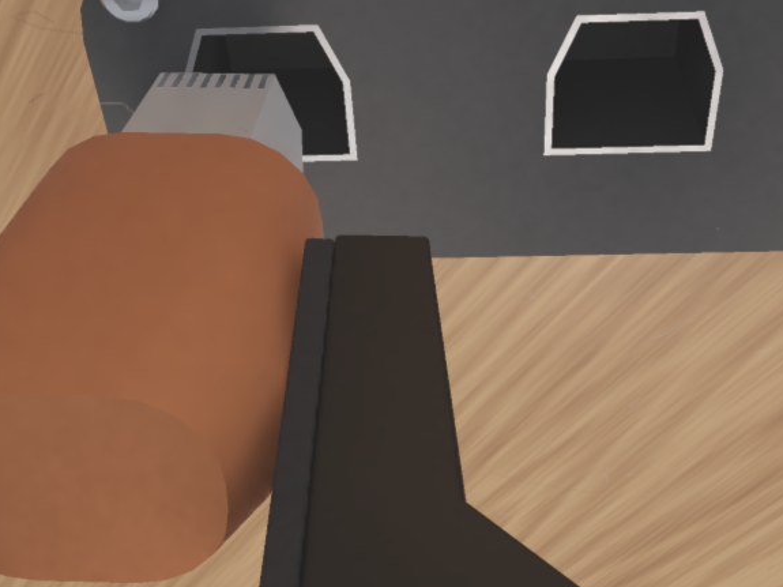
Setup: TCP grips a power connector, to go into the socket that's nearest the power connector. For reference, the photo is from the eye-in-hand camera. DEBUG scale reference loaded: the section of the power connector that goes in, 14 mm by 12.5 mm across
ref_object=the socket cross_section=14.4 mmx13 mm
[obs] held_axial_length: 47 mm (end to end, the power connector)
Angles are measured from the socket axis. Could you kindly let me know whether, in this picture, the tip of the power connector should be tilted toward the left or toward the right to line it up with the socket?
The tip should be tilted toward the left.

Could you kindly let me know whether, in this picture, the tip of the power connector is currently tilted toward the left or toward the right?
The tip is tilted toward the right.

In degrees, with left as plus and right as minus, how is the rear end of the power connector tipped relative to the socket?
+2°

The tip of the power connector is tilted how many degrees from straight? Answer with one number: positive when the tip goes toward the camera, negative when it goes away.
-9°

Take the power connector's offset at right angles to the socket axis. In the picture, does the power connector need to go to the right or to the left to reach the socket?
It needs to go to the right.

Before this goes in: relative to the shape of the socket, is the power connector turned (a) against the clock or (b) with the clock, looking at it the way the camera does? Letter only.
b

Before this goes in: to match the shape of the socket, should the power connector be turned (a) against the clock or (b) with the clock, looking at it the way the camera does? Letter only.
a

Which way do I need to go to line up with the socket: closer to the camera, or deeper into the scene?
Closer to the camera.

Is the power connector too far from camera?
Yes
